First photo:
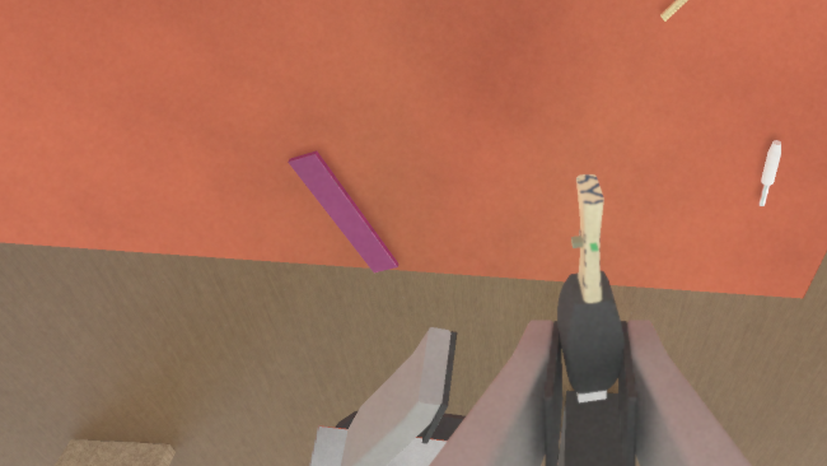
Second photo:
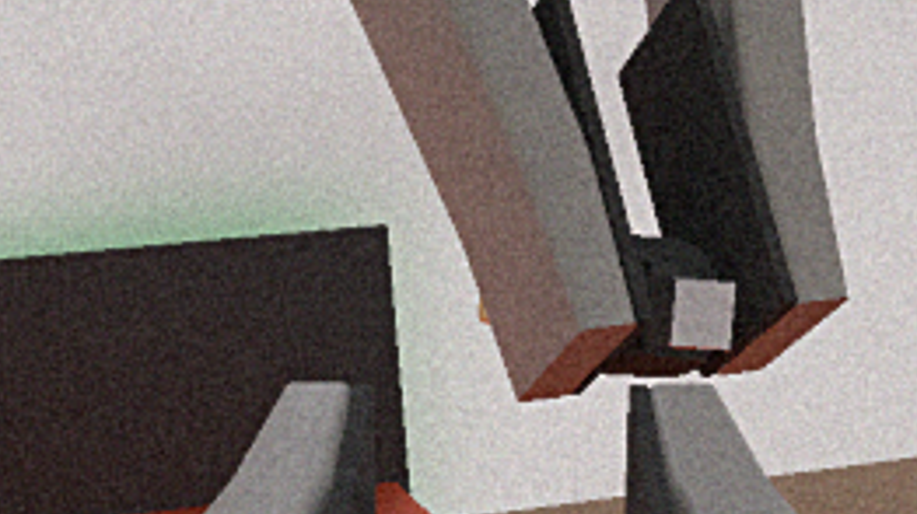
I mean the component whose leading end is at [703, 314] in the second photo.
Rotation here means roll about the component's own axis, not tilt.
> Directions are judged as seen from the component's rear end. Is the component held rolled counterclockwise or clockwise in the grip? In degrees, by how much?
counterclockwise, 10°
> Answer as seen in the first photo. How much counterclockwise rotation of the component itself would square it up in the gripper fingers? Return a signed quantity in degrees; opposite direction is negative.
-10
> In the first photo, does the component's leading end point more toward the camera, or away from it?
away
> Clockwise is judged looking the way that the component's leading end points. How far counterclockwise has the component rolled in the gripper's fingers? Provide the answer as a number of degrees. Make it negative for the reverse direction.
10
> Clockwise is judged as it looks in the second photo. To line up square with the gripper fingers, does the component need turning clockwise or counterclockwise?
counterclockwise
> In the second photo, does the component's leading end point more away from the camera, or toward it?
toward
